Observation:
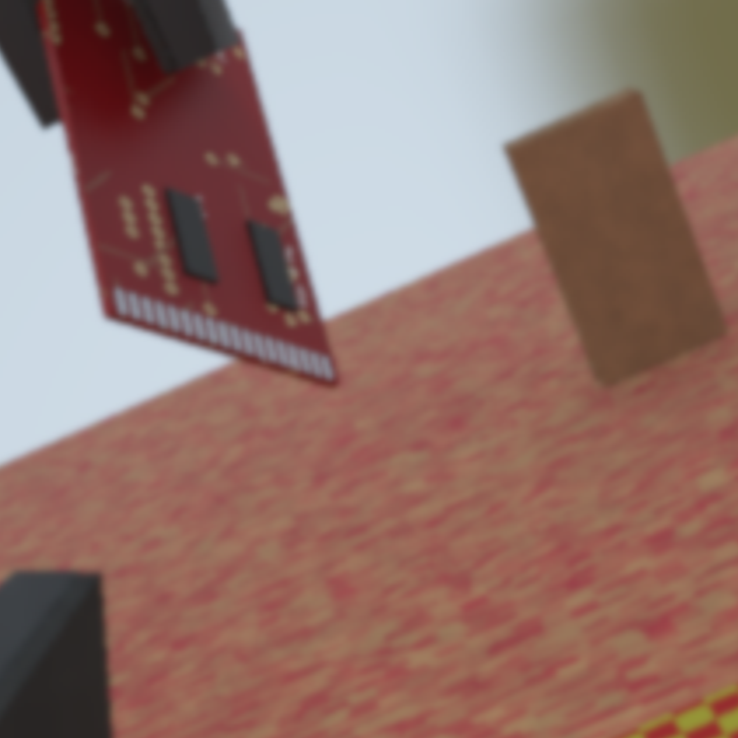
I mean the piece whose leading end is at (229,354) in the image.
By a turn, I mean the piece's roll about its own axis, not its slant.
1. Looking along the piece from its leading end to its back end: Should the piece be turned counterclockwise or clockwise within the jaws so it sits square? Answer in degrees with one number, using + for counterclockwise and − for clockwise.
-26
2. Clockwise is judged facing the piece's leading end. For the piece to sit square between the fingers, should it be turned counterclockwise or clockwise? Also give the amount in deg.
clockwise, 26 degrees
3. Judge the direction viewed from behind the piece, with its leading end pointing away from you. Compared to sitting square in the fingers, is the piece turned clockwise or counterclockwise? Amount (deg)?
clockwise, 26 degrees
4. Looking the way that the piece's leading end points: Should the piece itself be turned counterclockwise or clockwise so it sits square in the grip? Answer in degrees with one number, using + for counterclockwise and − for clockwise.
26
